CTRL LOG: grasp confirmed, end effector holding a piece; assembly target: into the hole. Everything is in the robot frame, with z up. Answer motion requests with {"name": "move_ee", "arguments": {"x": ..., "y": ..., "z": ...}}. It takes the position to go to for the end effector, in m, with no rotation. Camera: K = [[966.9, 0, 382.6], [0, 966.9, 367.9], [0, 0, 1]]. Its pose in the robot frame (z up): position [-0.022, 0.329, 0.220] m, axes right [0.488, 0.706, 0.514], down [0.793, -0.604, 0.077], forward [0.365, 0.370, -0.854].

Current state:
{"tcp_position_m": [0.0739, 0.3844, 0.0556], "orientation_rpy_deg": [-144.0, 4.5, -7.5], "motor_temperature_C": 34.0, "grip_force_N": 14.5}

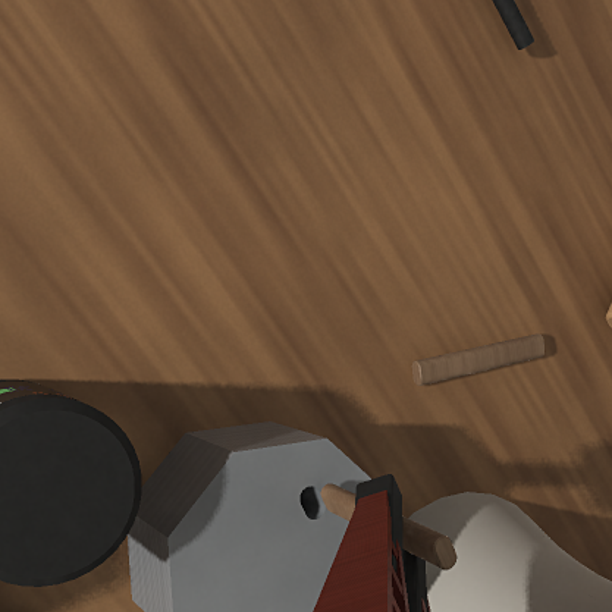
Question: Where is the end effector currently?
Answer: [0.0739, 0.3844, 0.0556]
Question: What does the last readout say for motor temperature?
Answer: 34.0 C
